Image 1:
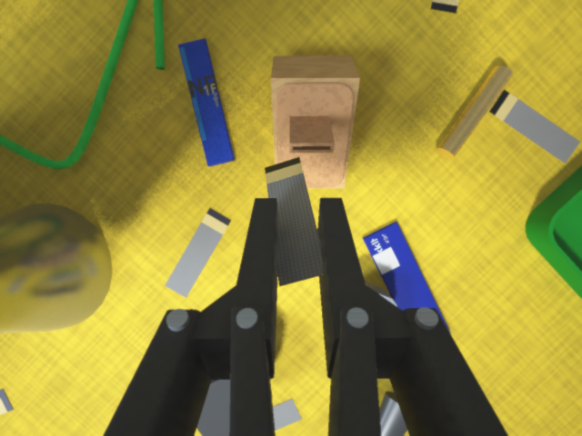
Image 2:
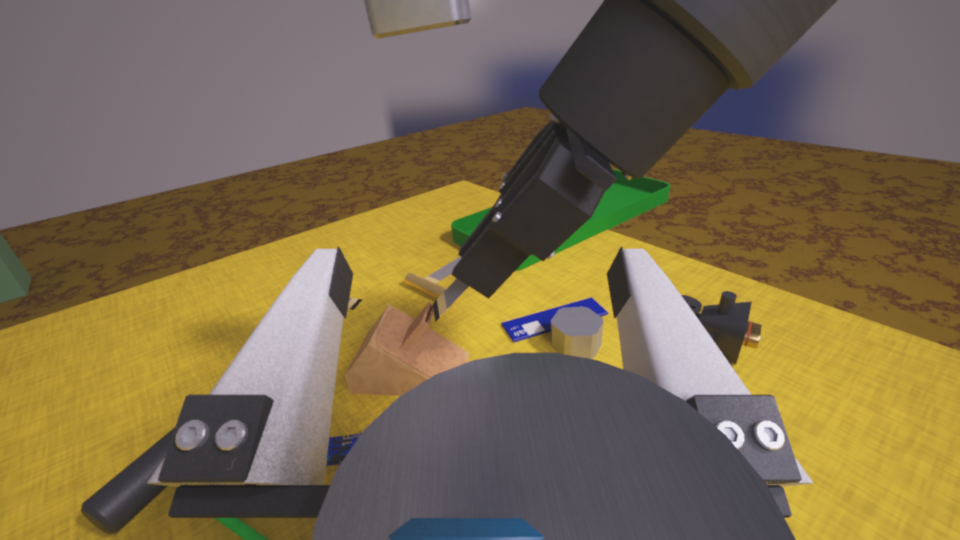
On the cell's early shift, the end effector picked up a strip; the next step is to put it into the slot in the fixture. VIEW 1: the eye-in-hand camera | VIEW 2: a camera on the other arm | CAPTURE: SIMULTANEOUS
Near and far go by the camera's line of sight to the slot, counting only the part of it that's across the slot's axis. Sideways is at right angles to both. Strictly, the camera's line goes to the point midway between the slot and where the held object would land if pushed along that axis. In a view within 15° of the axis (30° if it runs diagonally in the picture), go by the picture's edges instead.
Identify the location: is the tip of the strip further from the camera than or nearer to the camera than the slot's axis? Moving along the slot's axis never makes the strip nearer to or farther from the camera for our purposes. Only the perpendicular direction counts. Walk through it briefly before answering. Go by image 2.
Image 2: tip at (434,312), slot at (429,313)
Image 1: tip at (282,162), slot at (311,148)
Let g be the gap along the axis, d the offset away from image 2's camera, and s the offset to the right in image 2
s ≈ 2.0 mm
In image 2 it looks 2.0 mm out along the axis: 0.8 g + 0.6 d = 2.0
In image 1 it looks -12.7 mm across the axis (right is positive): 0.94 d - 0.33 s = -12.7
Solving: g = 12.1 mm, d = -12.8 mm
=> Nearer
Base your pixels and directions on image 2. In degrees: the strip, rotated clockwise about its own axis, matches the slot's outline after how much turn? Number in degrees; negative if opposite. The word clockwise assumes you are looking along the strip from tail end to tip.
16
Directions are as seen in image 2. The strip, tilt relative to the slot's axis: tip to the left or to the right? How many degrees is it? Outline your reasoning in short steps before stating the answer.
Tip at (434,312)
20 mm back along its center line: (456,288)
If it were straight, that would be at (453,289)
The difference has a component of 2.0 px to the right
At about 1.87 px/mm, that's 2.0 / 1.87 = 1.1 mm
Its tail end leans asin(1.1 / 20) = 3° that way, so its tip points to the left
=> Left, 3 degrees
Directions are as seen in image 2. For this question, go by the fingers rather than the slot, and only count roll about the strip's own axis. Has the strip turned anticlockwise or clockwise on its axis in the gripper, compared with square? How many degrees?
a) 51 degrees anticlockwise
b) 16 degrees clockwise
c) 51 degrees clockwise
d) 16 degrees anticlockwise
d
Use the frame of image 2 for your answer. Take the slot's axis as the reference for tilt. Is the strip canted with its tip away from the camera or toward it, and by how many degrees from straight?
Tip toward the camera, 8°
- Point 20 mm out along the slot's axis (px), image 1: (314,175)
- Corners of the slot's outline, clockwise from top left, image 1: (293,146), (330,146), (330,150), (293,150)
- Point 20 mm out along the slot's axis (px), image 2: (447,291)
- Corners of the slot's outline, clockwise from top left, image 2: (430,304), (433,306), (427,322), (424,320)
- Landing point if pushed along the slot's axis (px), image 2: (423,326)
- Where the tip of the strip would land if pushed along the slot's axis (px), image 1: (282,147)
